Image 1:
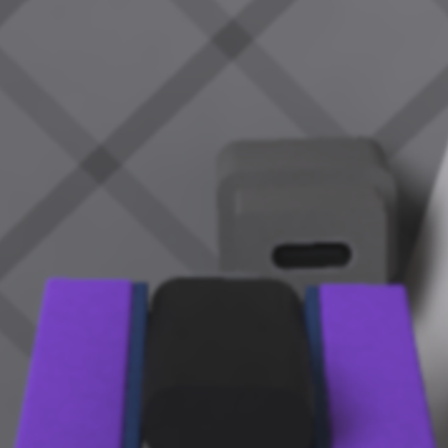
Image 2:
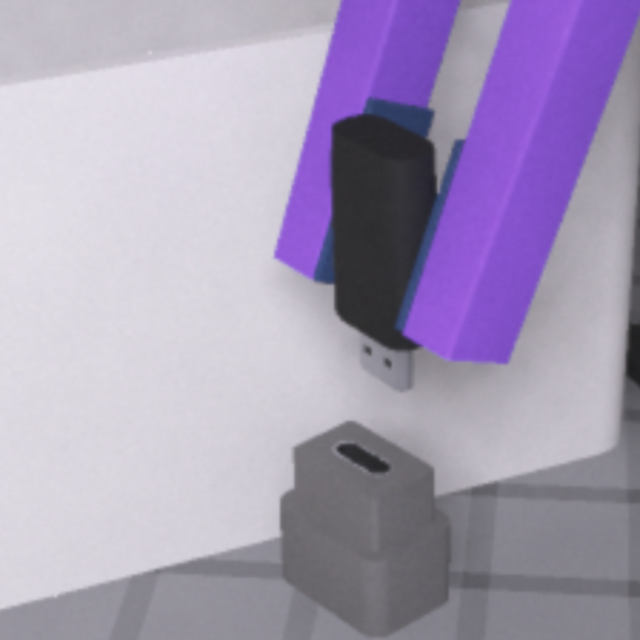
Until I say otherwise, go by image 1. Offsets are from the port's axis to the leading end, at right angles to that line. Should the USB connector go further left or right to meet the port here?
right
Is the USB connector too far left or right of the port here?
left
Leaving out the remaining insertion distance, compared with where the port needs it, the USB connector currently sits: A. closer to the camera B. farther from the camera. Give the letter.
A
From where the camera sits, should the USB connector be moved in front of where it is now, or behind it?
behind
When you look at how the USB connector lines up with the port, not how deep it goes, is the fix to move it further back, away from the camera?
Yes
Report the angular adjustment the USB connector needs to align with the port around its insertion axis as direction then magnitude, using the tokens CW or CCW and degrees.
CCW 3
